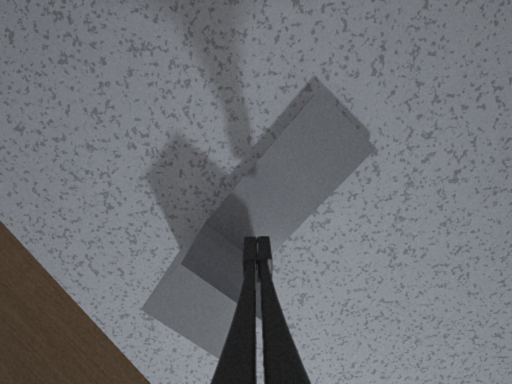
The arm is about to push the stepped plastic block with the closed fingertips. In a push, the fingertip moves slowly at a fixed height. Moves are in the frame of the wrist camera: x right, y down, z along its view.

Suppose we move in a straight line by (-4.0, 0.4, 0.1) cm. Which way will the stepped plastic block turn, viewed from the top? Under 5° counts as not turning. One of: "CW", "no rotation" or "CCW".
CCW
